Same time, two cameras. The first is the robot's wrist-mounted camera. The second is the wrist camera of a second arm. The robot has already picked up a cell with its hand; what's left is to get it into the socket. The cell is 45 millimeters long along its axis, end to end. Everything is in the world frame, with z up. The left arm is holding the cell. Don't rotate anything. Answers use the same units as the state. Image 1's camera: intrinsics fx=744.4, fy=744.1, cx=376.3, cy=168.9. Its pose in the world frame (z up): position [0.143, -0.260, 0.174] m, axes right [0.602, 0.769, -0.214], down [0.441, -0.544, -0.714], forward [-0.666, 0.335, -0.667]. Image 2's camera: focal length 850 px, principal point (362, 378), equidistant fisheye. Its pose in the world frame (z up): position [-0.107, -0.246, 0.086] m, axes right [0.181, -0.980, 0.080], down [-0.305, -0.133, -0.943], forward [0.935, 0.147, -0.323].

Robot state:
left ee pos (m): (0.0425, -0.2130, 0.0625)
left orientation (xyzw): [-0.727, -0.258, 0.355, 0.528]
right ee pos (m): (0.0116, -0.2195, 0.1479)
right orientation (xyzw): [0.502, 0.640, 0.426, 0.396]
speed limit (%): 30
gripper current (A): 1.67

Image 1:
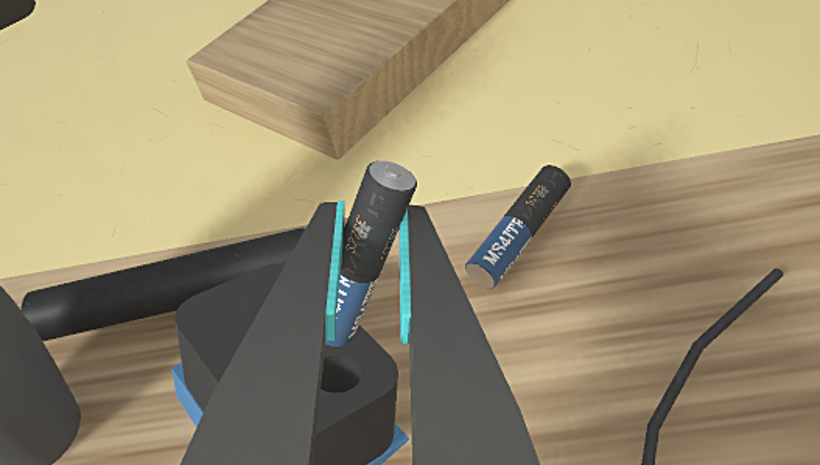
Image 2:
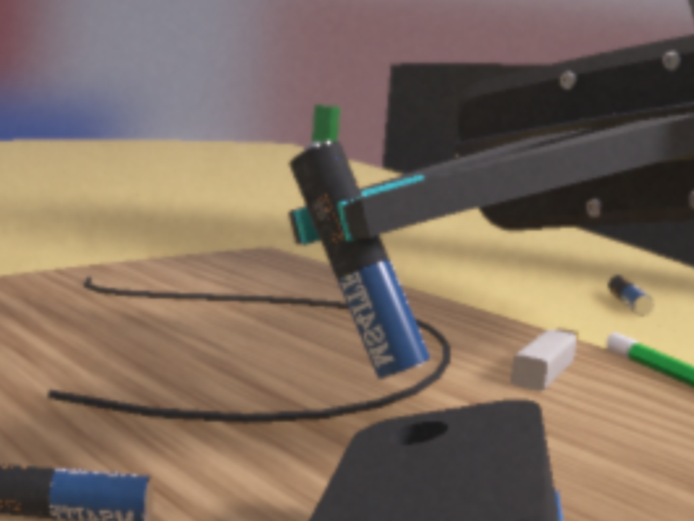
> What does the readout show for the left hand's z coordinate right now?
0.0625 m
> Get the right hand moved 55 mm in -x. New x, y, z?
(-0.0434, -0.2195, 0.1479)
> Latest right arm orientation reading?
[0.502, 0.640, 0.426, 0.396]
